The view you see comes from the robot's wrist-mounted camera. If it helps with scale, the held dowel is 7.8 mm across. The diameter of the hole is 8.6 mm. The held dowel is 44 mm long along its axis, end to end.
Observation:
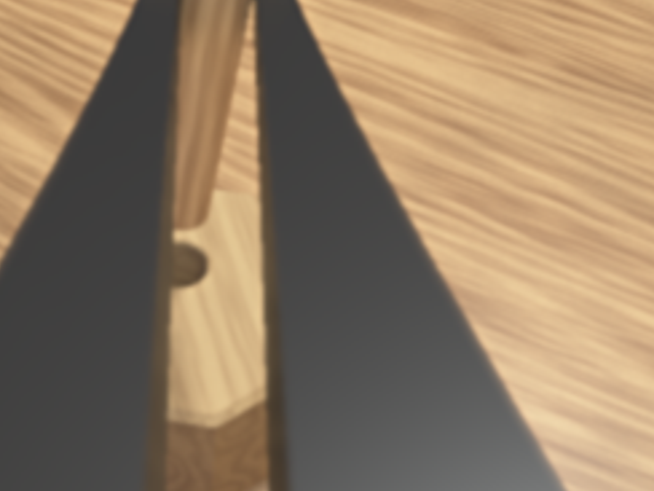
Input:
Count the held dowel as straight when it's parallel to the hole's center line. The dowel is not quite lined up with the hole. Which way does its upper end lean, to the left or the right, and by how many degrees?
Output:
To the right, 6°
